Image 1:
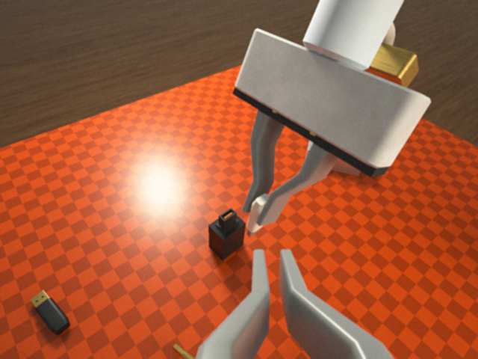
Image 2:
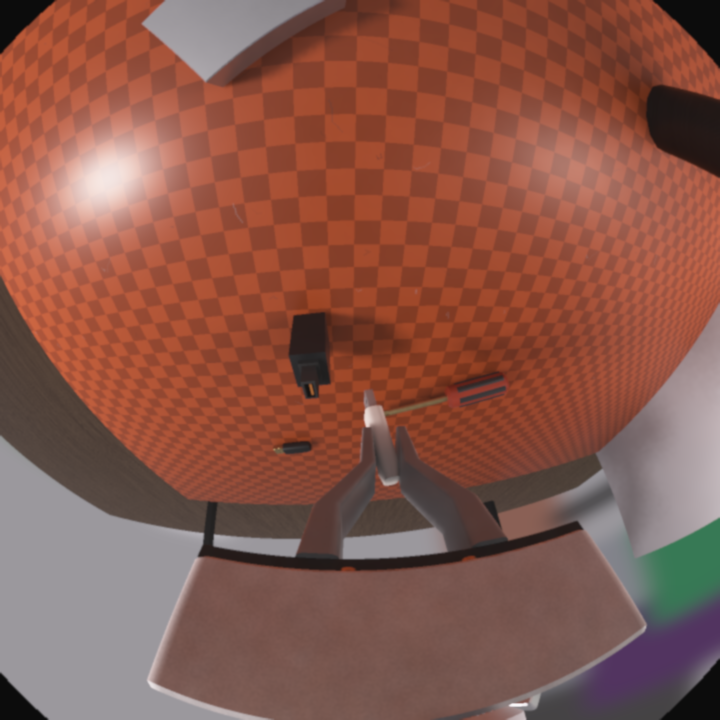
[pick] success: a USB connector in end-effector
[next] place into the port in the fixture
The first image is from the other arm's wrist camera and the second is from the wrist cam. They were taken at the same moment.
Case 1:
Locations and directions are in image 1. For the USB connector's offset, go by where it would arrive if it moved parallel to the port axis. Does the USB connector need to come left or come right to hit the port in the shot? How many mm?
Left, 24.6 mm
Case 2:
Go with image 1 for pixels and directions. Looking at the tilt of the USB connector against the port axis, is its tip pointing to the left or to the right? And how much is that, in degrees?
4° left
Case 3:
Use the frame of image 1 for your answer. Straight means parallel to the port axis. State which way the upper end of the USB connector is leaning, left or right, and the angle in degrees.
Right, 4 degrees
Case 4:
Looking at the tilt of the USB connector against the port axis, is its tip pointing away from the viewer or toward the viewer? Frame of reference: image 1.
Away
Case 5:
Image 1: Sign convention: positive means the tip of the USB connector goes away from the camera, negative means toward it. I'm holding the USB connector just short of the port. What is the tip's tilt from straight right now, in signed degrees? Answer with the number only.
5
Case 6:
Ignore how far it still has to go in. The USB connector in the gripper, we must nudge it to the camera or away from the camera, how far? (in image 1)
Away from the camera, 22.4 mm.
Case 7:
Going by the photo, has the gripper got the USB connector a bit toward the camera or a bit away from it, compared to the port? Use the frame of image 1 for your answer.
A bit toward the camera, 22.4 mm.
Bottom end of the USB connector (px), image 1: [253, 232]
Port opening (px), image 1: [227, 214]
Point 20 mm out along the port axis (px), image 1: [228, 200]
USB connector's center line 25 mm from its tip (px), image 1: [257, 217]
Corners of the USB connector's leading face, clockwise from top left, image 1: [246, 234], [256, 226], [259, 230], [249, 237]
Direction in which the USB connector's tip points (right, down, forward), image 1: [-0.12, 0.61, 0.79]
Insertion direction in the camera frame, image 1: [-0.06, 0.69, 0.73]
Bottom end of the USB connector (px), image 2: [368, 395]
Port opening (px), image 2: [310, 390]
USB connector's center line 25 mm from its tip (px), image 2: [378, 433]
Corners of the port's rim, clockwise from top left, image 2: [303, 384], [312, 383], [316, 397], [307, 397]
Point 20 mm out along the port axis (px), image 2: [309, 419]
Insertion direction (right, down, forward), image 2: [-0.08, -0.71, 0.70]
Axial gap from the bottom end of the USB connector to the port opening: 7.4 mm
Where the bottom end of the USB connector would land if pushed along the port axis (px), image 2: [366, 385]
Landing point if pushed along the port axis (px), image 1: [252, 236]
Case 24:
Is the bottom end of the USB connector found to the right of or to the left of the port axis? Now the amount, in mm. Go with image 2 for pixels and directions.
33.2 mm right
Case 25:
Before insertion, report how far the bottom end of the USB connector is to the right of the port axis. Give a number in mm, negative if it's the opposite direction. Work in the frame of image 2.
33.2
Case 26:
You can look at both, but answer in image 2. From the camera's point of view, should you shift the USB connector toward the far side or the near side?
The far side
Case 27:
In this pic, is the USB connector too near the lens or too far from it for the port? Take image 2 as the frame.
Too near
